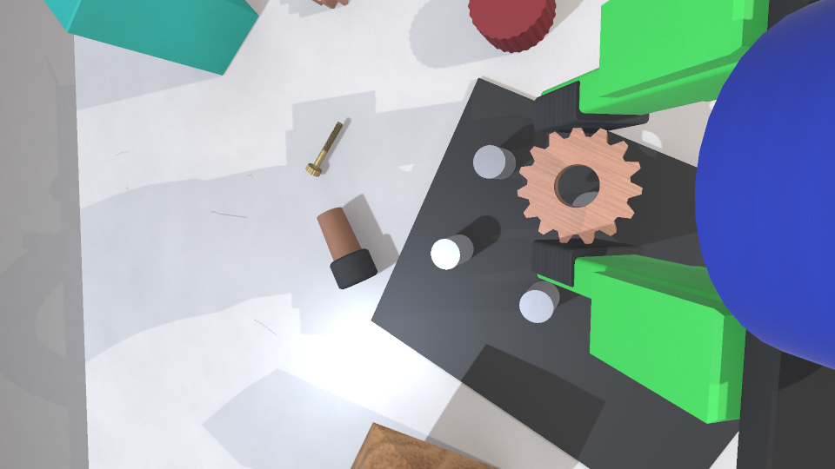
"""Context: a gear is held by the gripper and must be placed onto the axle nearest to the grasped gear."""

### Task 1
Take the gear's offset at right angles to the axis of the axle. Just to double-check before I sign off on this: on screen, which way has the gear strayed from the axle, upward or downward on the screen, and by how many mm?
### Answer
Upward, 7.9 mm

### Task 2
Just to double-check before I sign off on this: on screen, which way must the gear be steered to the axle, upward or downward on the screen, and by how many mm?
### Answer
Downward, 7.9 mm
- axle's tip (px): (590, 210)
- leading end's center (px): (579, 186)
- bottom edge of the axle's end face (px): (589, 227)
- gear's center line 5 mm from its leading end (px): (577, 186)
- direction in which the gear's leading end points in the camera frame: [0.42, -0.10, 0.90]
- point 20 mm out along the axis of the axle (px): (585, 213)

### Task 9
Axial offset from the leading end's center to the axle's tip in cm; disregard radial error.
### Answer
Hard to tell from nearly end-on: roughly 0.00 to 0.90 cm. A side view would settle it.
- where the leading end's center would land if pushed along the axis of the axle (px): (580, 186)
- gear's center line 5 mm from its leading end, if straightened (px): (577, 186)
